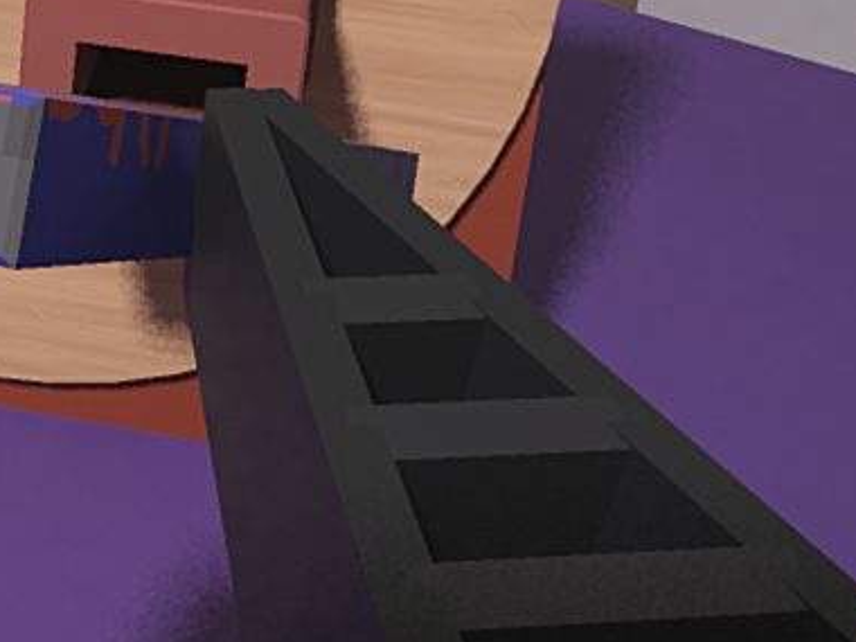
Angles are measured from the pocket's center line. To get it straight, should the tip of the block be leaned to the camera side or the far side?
Lean it 23° to the camera side.

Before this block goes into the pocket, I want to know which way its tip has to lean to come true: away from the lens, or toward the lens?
Toward the lens

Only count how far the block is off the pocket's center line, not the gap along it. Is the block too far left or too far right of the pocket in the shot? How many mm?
Right, 18.3 mm

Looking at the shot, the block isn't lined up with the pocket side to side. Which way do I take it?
Left

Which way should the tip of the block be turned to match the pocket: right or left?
Left

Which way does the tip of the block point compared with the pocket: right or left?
Right
